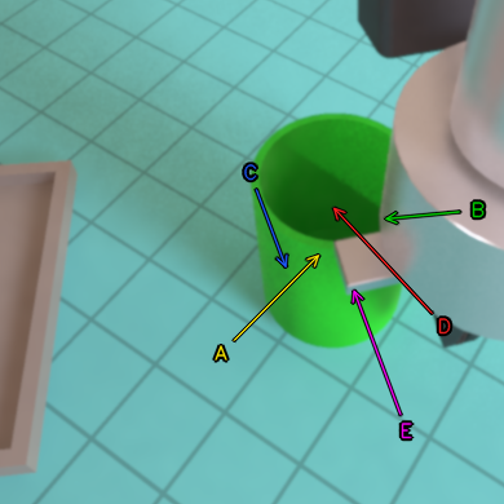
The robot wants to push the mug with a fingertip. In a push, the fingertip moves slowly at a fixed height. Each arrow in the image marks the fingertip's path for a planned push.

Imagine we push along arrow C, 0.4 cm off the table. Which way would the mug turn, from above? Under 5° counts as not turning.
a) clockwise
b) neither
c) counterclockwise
c

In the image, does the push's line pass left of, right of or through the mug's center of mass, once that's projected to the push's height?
Left of it

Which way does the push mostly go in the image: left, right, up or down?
down
